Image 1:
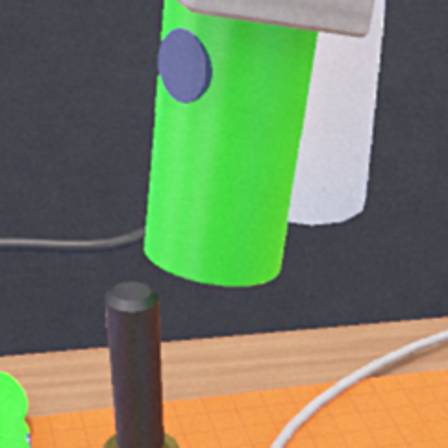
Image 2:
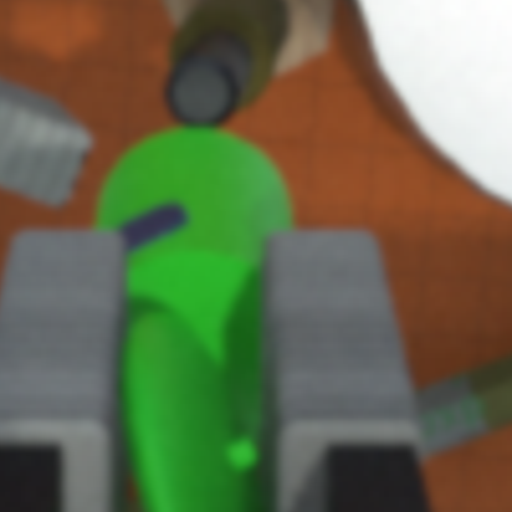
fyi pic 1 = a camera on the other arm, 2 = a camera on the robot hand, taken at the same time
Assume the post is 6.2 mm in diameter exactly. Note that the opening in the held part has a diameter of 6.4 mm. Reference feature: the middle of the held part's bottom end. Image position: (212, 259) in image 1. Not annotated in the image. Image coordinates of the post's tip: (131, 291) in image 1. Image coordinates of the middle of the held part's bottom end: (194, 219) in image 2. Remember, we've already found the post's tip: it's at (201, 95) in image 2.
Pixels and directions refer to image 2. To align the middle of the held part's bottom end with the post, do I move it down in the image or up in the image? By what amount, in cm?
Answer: up, 0.97 cm
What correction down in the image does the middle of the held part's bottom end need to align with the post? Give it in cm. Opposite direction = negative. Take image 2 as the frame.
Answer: -0.97
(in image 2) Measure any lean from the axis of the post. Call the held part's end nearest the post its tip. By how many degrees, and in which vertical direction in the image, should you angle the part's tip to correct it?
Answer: 8.6° down
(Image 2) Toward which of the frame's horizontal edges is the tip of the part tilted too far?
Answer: Toward the top edge
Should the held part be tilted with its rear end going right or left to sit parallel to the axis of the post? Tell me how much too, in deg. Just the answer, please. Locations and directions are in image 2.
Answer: left, 4.7°
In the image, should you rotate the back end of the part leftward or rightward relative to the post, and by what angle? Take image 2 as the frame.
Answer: Leftward, 4.7°
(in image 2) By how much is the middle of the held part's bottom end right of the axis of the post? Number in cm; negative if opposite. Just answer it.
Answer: -0.03
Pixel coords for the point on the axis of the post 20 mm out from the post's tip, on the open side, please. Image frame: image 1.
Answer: (120, 116)
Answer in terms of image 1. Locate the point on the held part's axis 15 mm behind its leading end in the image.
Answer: (229, 127)
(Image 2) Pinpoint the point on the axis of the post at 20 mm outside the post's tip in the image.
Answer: (178, 133)
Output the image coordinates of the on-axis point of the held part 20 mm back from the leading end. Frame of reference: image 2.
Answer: (194, 315)
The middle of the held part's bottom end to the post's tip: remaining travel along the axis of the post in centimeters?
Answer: 0.30 cm
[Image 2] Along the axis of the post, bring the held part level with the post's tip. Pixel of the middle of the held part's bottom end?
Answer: (197, 212)
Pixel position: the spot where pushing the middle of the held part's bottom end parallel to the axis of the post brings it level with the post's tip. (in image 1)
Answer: (213, 283)
